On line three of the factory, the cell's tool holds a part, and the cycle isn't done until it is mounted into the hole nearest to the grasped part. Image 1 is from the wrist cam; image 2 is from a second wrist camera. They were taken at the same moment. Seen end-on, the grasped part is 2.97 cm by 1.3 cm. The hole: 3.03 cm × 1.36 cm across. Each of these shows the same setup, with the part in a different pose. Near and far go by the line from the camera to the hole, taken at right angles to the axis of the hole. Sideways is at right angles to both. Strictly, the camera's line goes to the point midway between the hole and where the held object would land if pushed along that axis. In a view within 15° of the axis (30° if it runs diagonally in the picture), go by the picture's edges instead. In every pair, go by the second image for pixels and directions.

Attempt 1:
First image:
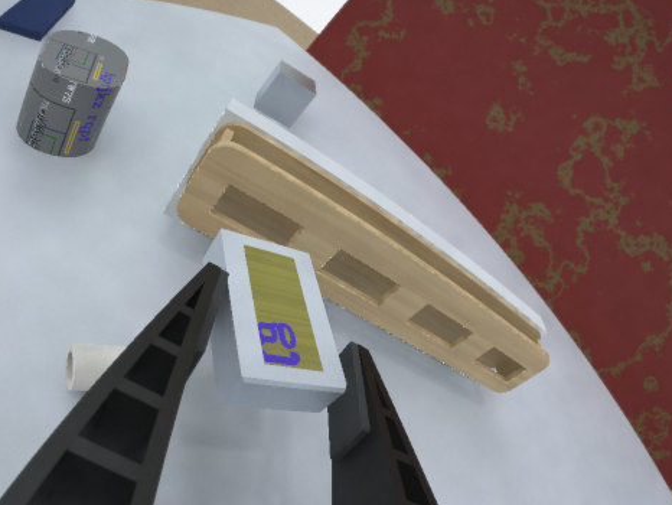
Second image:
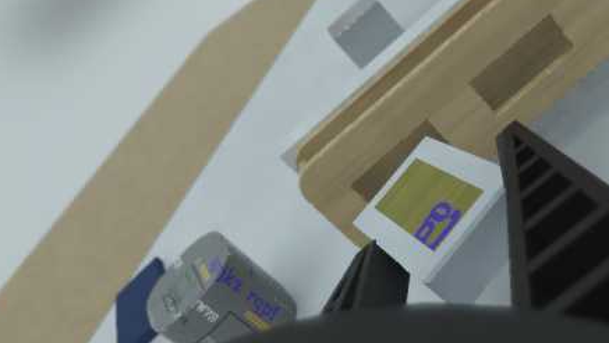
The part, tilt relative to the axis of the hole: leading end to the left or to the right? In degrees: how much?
left, 14°
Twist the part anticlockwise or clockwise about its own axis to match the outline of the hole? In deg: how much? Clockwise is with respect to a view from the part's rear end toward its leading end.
clockwise, 3°
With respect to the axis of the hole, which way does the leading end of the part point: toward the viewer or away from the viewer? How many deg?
away, 6°
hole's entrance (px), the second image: (403, 168)
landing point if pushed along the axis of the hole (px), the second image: (390, 158)
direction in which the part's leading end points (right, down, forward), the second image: [-0.41, -0.19, 0.89]
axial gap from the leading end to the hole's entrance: 24.8 mm

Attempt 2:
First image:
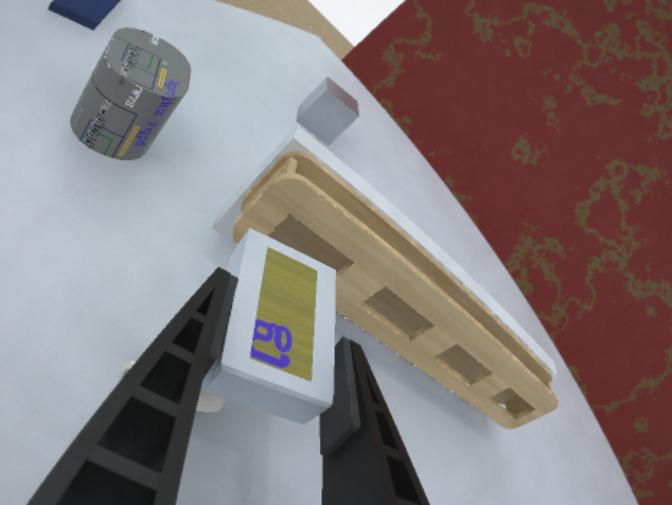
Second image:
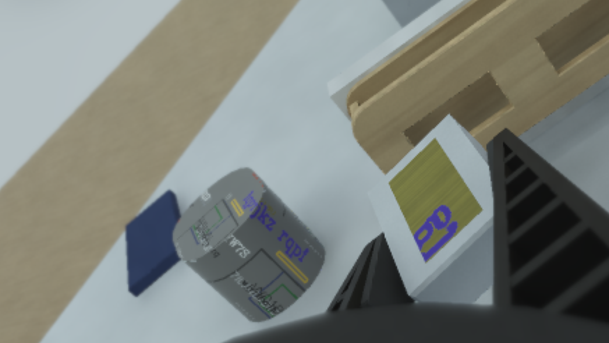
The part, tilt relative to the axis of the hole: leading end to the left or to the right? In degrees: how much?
left, 4°
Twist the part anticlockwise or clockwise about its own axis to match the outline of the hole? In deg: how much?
clockwise, 8°
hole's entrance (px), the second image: (458, 120)
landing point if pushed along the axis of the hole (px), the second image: (409, 132)
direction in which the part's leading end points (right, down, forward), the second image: [-0.27, -0.42, 0.86]
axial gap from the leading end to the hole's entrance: 22.2 mm

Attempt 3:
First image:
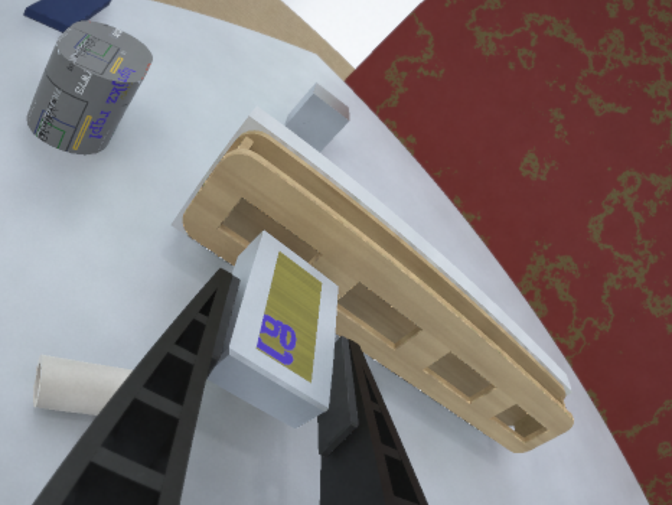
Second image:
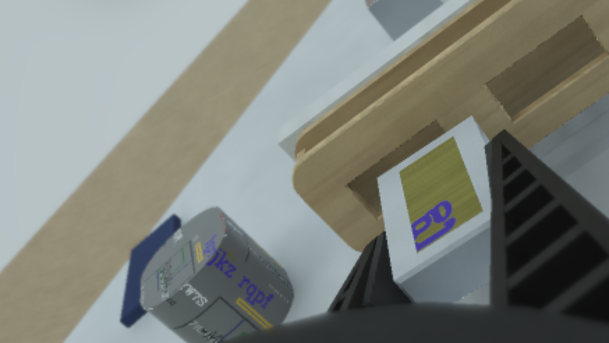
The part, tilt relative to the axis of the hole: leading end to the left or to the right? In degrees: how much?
left, 2°
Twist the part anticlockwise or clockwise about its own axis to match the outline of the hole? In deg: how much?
anticlockwise, 3°
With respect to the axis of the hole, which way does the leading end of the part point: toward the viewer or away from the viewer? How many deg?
0°
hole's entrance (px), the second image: (406, 171)
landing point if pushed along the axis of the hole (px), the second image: (434, 153)
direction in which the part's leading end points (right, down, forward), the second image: [-0.15, -0.44, 0.89]
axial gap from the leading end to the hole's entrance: 5.8 mm

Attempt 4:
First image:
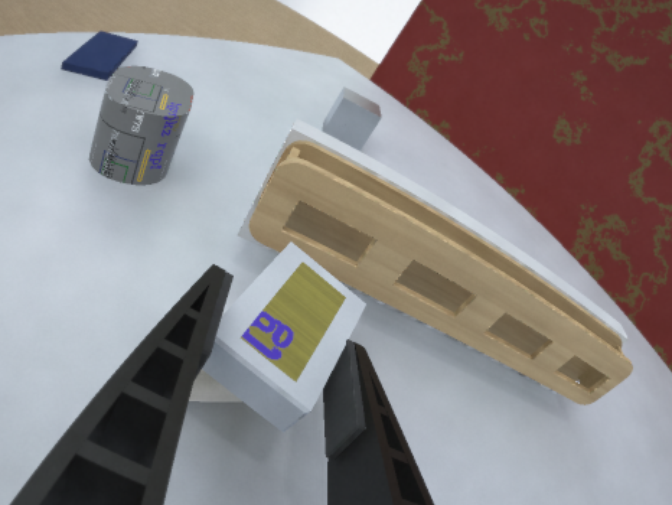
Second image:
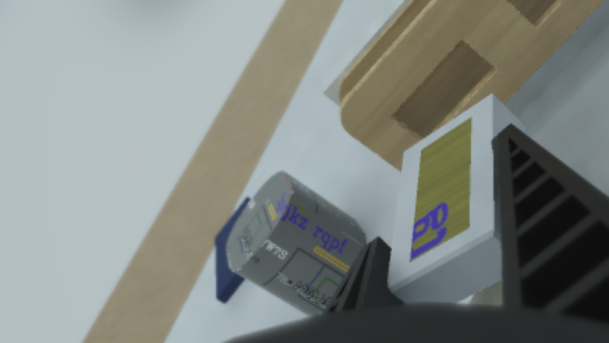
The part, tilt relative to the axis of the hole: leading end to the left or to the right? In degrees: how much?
right, 13°
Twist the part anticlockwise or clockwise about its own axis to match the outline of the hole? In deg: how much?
anticlockwise, 6°
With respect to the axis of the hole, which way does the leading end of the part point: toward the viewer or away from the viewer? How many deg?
toward, 9°
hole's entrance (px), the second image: (443, 93)
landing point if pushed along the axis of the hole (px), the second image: (449, 98)
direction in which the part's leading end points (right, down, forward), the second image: [0.04, -0.65, 0.76]
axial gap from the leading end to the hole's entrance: 26.0 mm
